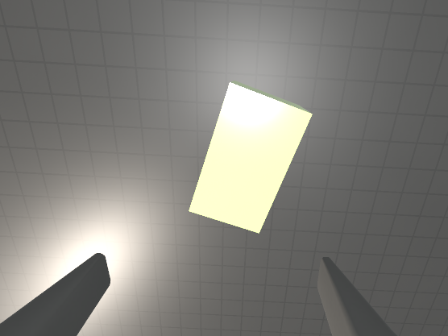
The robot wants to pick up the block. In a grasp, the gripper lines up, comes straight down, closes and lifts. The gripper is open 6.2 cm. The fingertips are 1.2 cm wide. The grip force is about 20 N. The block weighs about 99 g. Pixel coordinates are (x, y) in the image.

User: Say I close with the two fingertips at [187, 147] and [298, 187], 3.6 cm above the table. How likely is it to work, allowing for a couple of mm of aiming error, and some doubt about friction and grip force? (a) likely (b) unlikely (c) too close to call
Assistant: c
